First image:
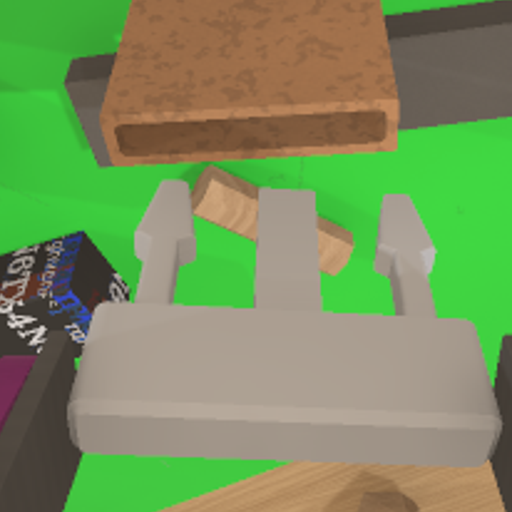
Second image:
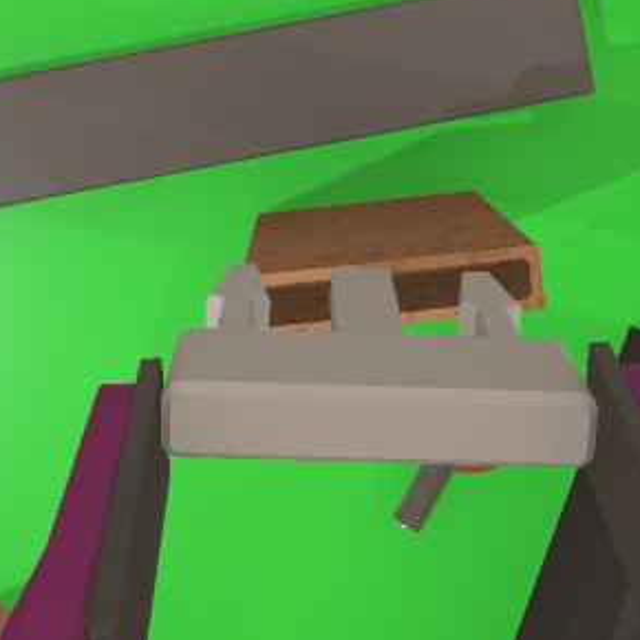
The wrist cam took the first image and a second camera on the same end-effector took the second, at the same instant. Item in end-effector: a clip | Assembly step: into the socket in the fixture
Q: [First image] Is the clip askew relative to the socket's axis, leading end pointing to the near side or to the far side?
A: Far side
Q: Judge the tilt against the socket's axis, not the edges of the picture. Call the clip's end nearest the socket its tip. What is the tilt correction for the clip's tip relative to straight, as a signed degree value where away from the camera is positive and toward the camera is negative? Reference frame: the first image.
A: -7°
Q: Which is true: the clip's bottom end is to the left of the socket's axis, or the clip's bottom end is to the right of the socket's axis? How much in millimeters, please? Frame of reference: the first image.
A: 5.0 mm right
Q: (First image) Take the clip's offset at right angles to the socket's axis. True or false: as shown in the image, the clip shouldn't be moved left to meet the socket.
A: False
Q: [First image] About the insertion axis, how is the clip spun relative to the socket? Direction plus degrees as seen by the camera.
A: CW 8°
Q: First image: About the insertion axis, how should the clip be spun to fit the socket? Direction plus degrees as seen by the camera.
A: CCW 8°
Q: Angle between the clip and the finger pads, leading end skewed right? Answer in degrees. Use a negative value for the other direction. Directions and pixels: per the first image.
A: -1
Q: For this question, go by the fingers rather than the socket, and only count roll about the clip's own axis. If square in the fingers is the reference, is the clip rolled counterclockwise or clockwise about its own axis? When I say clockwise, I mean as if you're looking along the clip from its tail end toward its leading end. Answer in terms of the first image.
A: Clockwise
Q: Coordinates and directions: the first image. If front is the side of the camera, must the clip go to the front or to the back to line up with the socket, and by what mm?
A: To the front, 3.3 mm.
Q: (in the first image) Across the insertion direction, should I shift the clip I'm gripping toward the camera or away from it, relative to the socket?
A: I should shift it toward the camera.
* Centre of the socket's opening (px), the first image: [251, 134]
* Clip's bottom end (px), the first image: [285, 201]
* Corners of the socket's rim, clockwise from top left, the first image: [112, 125], [386, 109], [386, 142], [121, 157]
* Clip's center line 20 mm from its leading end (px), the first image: [286, 299]
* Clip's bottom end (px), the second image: [359, 284]
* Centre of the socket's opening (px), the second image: [392, 293]
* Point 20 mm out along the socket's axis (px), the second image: [404, 328]
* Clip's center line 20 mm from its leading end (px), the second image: [368, 345]
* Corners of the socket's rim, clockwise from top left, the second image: [251, 287], [528, 257], [532, 298], [255, 328]
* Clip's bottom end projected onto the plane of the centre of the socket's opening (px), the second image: [356, 269]
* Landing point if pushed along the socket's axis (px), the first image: [285, 153]
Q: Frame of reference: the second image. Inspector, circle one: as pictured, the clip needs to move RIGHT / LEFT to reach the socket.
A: Right
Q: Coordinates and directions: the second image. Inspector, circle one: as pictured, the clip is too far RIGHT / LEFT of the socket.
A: Left
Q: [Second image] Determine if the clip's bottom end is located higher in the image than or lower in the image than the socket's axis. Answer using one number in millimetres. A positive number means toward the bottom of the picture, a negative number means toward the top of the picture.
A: -3.3
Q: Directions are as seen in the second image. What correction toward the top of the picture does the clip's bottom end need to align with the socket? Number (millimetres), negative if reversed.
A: -3.3
